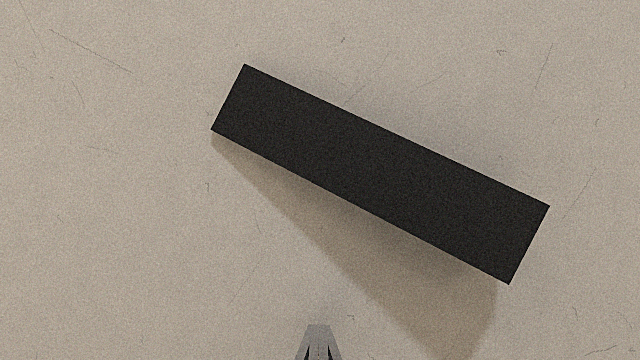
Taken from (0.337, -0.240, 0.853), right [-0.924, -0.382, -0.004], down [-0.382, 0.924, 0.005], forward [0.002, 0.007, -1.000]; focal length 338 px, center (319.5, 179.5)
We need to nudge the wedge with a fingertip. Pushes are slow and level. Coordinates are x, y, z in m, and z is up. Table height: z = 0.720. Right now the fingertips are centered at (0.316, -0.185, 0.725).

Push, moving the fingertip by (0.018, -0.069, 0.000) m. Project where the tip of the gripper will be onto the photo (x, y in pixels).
(343, 148)

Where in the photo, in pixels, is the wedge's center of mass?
(399, 183)

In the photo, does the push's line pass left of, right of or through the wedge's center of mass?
Left of it

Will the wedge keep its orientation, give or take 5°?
No.
